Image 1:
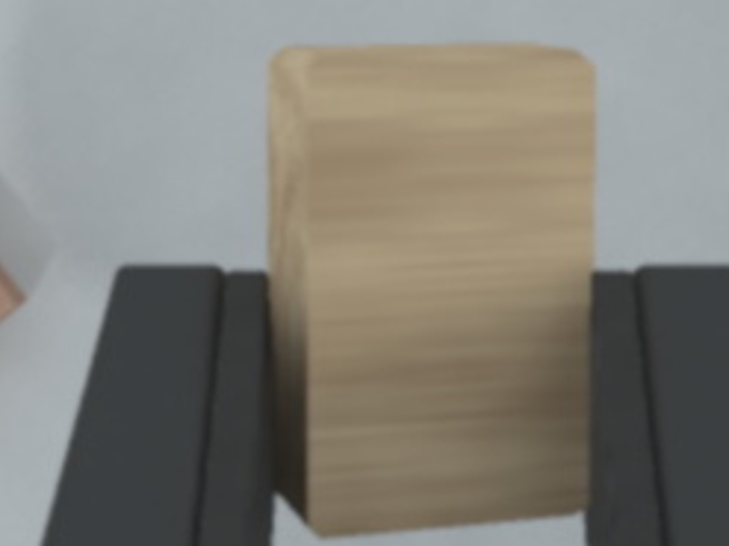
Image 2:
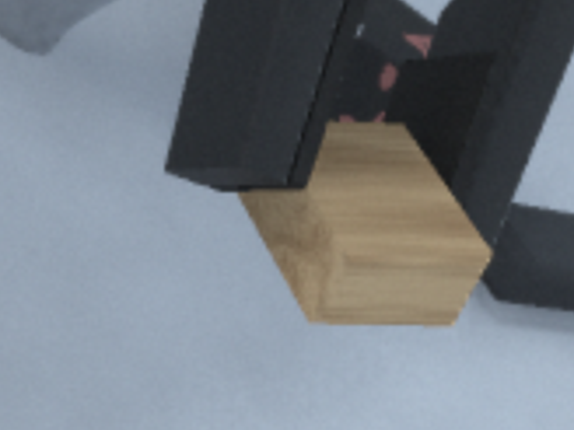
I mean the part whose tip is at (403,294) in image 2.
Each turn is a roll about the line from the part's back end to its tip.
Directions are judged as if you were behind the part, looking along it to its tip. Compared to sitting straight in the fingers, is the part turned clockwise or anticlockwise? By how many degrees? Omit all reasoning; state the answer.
17.6 degrees clockwise
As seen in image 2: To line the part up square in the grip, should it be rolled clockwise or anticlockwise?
clockwise
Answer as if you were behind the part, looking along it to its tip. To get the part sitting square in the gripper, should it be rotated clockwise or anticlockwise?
anticlockwise
